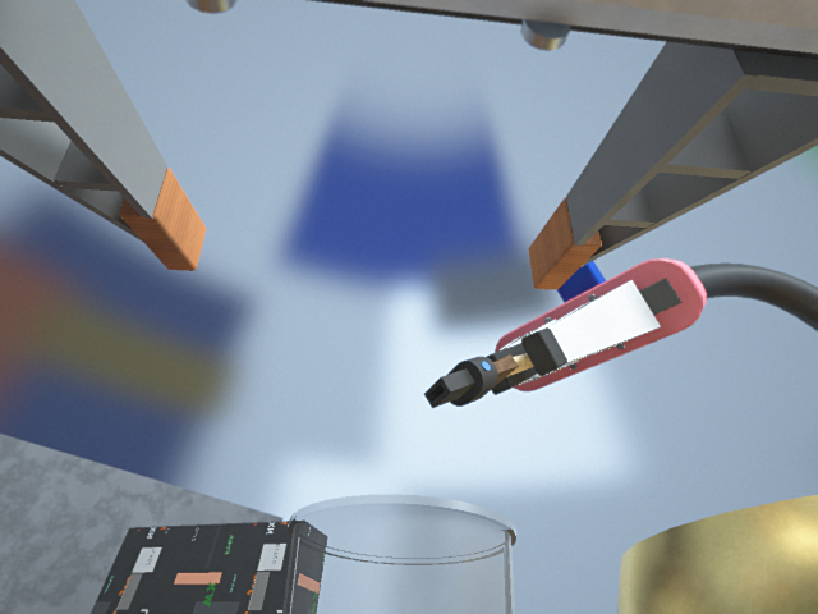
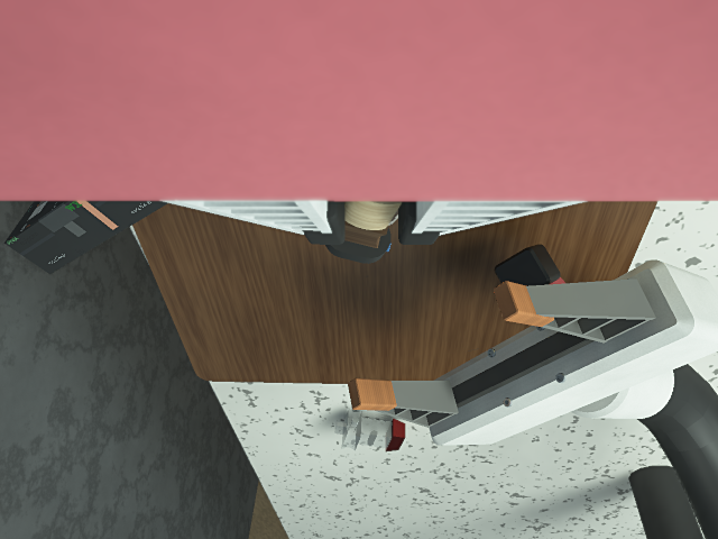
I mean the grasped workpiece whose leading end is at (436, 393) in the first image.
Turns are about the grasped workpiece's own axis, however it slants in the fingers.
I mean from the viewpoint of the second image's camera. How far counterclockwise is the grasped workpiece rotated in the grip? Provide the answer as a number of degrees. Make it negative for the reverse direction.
-12.4
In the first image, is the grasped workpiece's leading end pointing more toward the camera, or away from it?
toward
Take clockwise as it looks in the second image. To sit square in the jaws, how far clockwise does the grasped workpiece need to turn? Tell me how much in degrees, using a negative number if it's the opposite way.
-12.4
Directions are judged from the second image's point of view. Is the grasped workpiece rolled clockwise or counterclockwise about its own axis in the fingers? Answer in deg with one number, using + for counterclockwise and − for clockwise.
-12.4
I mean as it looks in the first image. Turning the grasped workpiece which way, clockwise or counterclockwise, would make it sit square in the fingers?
clockwise
